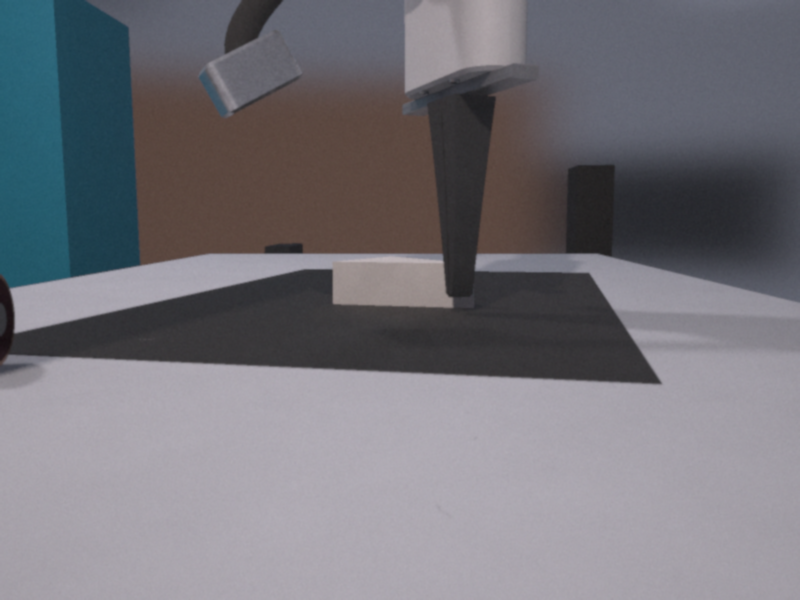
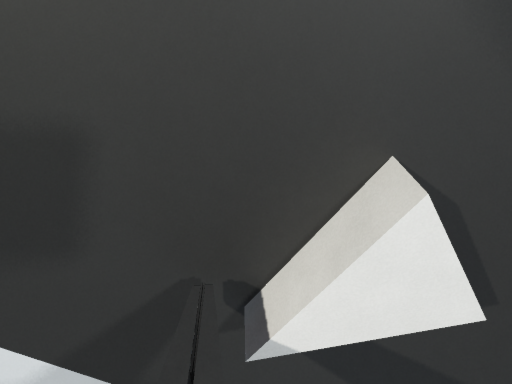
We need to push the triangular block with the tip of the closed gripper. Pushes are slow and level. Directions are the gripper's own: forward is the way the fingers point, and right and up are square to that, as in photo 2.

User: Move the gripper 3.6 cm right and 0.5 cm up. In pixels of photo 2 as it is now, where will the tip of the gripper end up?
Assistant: (306, 279)

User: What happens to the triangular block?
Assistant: It slides, and turns counterclockwise by about 15° (seen from above).
